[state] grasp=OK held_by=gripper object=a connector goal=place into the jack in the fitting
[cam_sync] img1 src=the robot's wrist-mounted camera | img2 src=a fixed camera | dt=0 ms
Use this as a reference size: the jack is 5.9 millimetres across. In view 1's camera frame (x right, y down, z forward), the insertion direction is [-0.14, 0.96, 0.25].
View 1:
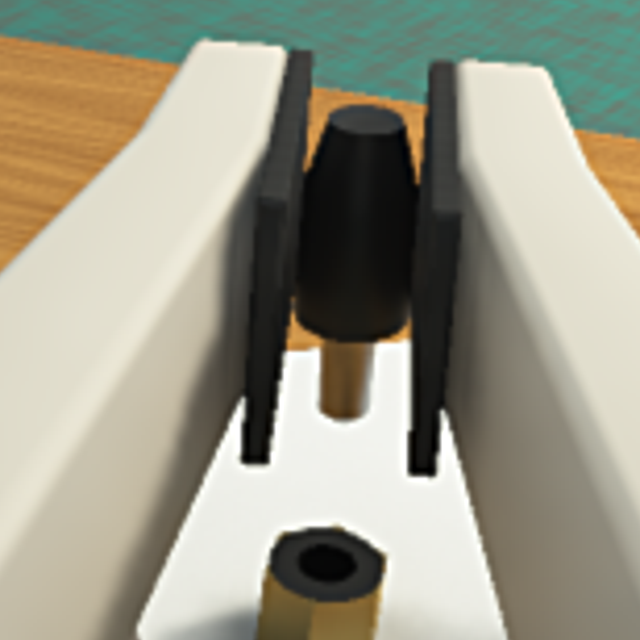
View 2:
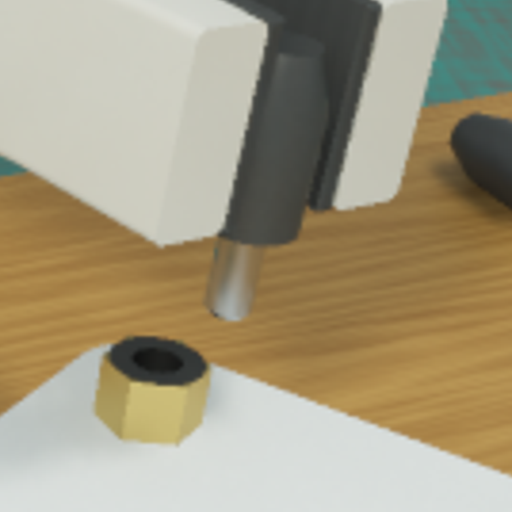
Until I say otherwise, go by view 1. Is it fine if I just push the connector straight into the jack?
Not yet. Swing the connector's back end 3 deg right, pivoting on its tip. Move the connector 9.0 mm closer to the camera. Then push it straight in.
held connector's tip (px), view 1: [343, 413]
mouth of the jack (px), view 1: [326, 563]
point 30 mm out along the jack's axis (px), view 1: [365, 284]
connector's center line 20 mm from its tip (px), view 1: [357, 231]
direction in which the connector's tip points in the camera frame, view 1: [-0.09, 0.96, 0.25]
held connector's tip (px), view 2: [225, 312]
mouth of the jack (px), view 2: [157, 361]
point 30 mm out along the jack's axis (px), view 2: [199, 123]
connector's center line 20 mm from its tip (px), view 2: [264, 146]
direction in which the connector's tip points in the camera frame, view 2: [-0.10, 0.85, 0.52]
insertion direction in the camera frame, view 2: [-0.06, 0.84, 0.55]
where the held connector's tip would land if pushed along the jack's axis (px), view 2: [209, 396]
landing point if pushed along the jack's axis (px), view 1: [330, 507]

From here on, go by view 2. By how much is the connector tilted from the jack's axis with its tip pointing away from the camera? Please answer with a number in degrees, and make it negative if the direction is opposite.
-2

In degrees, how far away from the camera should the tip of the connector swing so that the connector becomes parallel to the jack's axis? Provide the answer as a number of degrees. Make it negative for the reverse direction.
2
